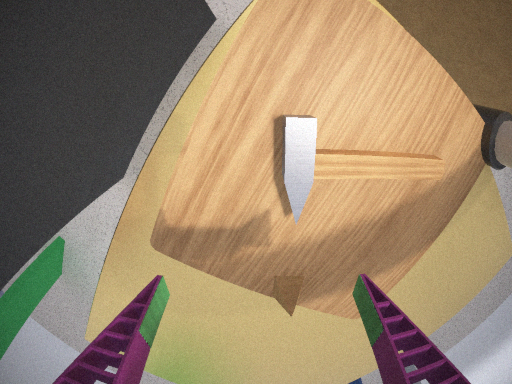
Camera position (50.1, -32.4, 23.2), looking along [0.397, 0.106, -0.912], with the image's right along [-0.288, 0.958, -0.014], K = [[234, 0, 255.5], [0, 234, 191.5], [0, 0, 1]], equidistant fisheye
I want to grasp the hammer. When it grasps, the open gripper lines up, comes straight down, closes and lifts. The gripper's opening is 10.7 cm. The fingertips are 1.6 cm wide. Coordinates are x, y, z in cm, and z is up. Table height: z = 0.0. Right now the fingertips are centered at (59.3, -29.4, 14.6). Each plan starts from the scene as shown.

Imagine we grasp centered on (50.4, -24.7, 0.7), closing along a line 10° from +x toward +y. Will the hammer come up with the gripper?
No.

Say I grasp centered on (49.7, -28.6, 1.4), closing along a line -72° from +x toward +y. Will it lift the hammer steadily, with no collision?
No

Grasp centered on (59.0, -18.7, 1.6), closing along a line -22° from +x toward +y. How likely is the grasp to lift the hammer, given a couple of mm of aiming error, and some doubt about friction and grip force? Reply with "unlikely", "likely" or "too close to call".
unlikely

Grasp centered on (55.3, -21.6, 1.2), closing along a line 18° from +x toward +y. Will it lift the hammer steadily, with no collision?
No
